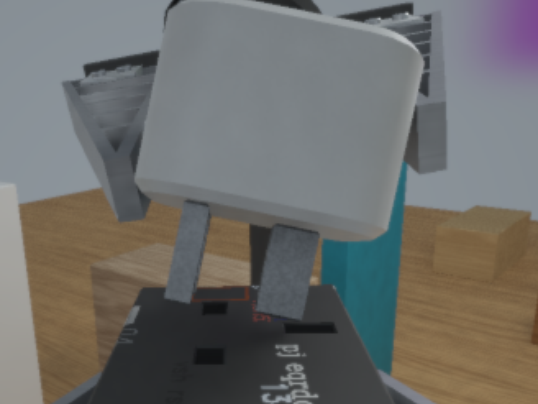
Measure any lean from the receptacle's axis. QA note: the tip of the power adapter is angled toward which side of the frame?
Left

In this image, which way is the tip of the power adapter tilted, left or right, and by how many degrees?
Left, 13 degrees

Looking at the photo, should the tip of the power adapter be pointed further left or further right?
It should be pointed further right.

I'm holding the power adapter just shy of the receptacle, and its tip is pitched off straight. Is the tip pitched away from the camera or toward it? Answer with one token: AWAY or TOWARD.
TOWARD

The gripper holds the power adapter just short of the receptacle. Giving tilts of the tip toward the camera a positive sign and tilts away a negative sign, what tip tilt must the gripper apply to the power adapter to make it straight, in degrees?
-15°

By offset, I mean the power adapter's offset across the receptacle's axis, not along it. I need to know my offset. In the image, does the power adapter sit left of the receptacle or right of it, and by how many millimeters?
Left of it, 5 mm

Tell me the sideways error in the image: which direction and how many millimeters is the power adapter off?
Left, 5 mm
